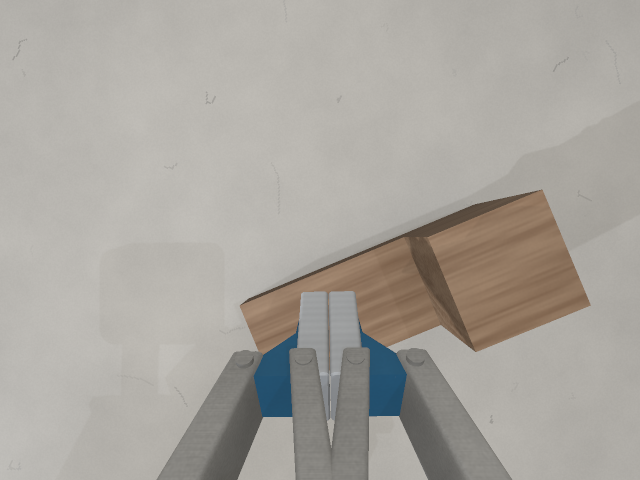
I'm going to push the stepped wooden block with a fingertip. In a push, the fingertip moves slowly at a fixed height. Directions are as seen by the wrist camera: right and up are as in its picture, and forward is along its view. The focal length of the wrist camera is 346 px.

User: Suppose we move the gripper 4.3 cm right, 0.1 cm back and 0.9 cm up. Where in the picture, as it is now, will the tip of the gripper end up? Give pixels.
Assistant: (459, 289)

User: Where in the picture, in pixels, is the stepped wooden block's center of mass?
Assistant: (418, 284)

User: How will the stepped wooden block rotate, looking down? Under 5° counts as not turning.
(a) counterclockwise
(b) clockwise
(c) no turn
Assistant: c
